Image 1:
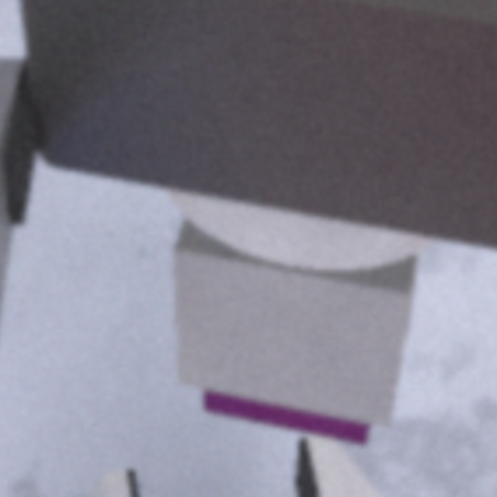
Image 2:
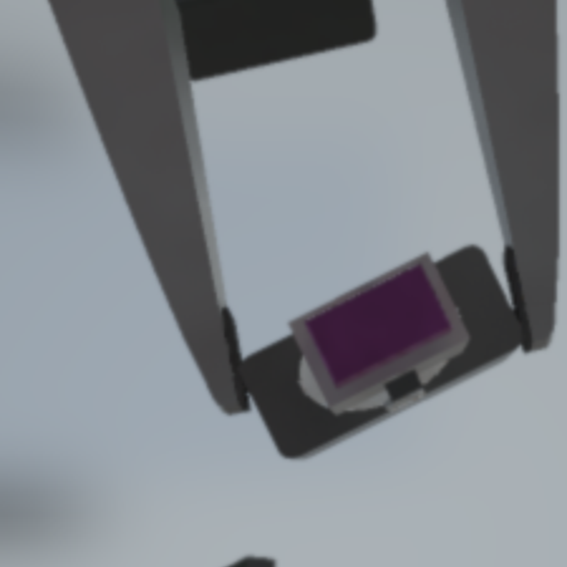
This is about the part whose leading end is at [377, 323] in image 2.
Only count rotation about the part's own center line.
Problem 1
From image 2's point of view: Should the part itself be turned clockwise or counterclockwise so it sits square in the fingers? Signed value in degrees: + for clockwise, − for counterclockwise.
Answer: 15
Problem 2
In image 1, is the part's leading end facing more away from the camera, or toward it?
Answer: Away
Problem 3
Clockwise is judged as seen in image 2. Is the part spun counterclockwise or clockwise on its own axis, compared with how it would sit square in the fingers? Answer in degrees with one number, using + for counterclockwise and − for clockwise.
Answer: 15
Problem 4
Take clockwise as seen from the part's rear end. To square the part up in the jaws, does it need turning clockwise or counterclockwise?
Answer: Counterclockwise
